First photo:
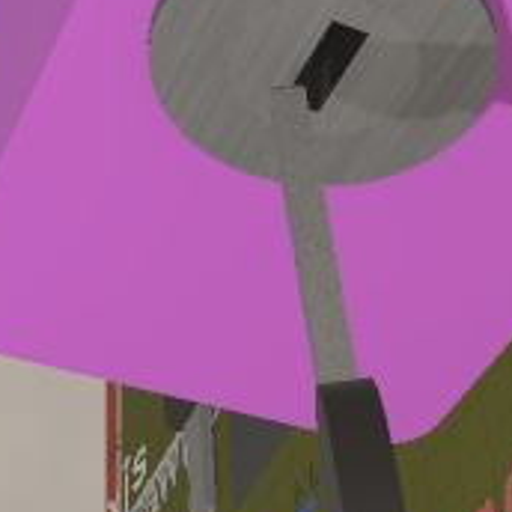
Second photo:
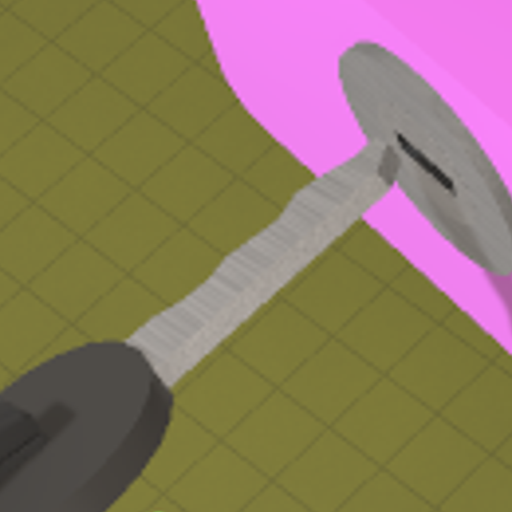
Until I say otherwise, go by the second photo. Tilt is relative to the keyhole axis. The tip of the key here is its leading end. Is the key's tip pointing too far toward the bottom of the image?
No
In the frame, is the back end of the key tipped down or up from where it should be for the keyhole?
down
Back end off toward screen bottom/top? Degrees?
Toward screen bottom, 4°
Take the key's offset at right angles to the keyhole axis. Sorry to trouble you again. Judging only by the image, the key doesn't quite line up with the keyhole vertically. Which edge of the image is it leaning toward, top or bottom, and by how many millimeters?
Top, 3 mm
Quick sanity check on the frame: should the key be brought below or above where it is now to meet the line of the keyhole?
Below
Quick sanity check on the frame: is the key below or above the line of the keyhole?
Above
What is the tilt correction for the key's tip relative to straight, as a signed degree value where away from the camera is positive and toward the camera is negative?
+5°
